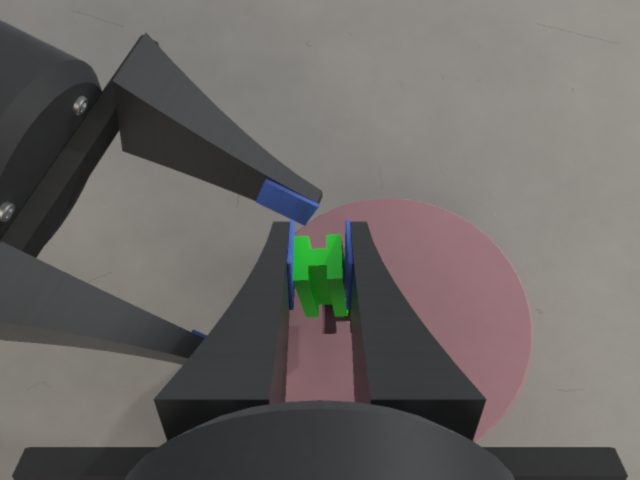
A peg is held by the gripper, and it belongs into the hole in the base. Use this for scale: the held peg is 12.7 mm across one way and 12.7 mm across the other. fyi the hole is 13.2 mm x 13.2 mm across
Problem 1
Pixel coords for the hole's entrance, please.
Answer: (342, 313)
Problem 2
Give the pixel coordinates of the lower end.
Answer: (326, 297)
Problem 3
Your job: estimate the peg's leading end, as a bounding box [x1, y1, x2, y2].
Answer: [306, 277, 348, 317]
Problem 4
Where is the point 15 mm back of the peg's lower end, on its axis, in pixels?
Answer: (322, 277)
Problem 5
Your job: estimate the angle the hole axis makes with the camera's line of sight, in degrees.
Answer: 20.0
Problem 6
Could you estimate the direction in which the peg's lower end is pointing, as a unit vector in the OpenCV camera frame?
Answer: [0.10, 0.46, 0.88]
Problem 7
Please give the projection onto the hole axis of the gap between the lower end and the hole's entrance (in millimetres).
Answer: 9.2
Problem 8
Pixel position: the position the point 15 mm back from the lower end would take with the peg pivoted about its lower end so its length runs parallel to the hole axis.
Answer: (322, 277)
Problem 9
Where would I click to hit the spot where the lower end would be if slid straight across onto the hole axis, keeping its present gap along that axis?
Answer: (340, 303)
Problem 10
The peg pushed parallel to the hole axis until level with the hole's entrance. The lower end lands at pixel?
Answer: (329, 307)
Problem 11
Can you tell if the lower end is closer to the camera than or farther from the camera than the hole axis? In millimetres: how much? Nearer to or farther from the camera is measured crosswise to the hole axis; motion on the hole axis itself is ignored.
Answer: 2.8 mm farther
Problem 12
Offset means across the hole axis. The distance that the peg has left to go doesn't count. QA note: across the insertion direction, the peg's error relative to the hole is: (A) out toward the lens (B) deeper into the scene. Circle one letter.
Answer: B
